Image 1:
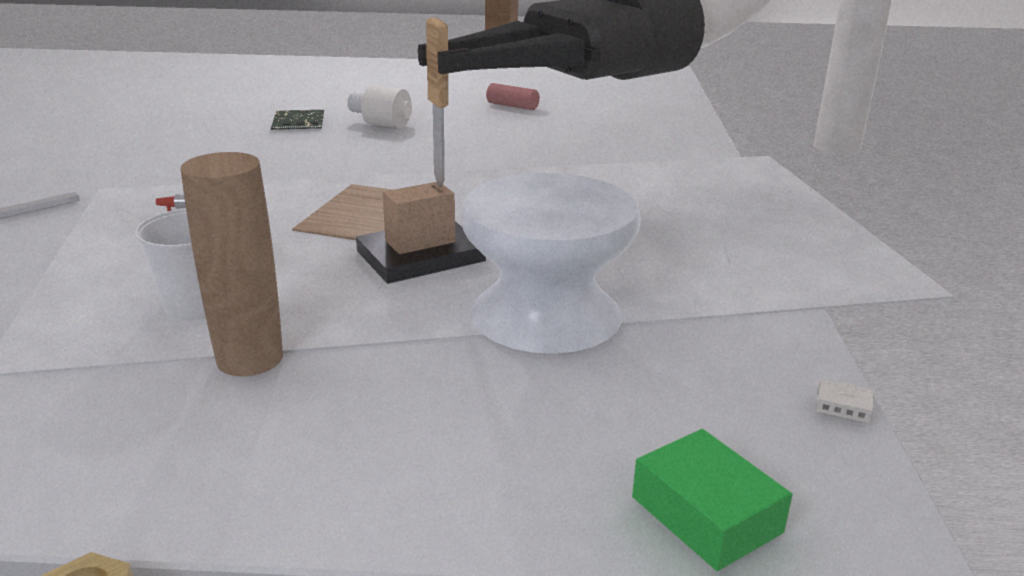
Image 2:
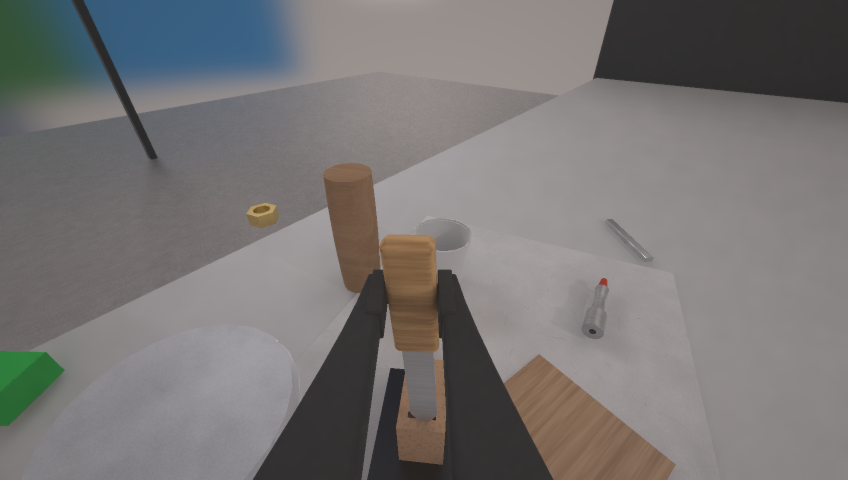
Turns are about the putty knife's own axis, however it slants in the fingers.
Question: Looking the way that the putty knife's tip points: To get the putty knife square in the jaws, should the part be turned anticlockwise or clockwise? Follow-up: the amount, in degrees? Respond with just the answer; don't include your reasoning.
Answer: anticlockwise, 6 degrees
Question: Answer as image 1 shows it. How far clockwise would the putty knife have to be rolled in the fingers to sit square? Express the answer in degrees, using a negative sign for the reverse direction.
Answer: -6
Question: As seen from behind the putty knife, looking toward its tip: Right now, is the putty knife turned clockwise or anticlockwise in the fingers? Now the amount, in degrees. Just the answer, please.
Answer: clockwise, 6 degrees
